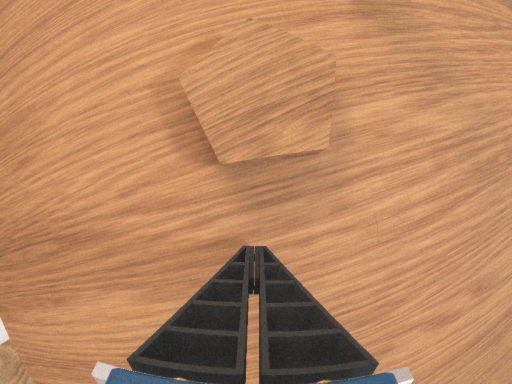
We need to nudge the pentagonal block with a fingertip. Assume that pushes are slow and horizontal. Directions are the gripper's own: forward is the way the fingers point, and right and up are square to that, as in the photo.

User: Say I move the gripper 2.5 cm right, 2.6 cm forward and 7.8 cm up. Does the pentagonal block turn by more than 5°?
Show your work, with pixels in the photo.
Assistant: The push goes from (254, 253) to (302, 99).
In the photo, it goes mostly up.
The center of mass is at (262, 93).
The push's line passes right of the center of mass.
Pushing up, right of the center of mass, turns it counterclockwise.
Answer: Yes.

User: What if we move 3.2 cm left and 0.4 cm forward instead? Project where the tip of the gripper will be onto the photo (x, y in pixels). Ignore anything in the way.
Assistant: (195, 247)

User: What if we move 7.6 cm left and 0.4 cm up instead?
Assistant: (120, 239)

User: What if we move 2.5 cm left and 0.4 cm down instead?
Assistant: (207, 258)

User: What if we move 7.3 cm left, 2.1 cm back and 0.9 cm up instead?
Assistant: (105, 252)

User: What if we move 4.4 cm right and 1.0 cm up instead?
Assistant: (339, 237)
